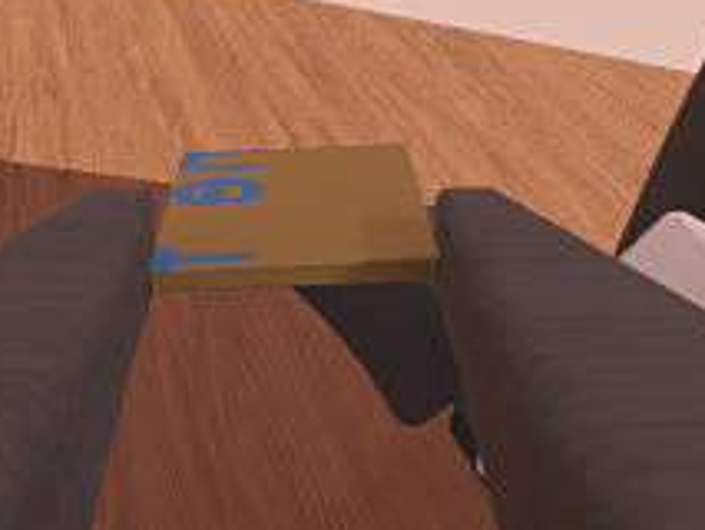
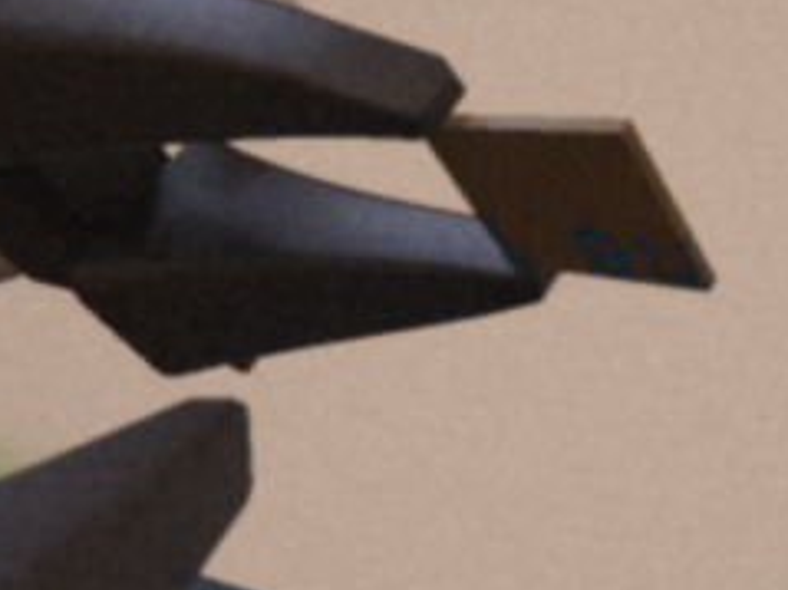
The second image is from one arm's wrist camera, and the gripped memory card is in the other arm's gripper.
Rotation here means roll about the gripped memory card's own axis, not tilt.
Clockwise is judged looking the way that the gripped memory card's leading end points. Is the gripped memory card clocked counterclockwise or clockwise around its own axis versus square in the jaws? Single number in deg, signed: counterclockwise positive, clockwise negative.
3

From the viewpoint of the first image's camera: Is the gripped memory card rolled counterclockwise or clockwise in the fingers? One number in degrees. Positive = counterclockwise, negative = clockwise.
3

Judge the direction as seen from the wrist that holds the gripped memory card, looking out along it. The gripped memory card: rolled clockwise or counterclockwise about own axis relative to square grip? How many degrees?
Counterclockwise, 3 degrees
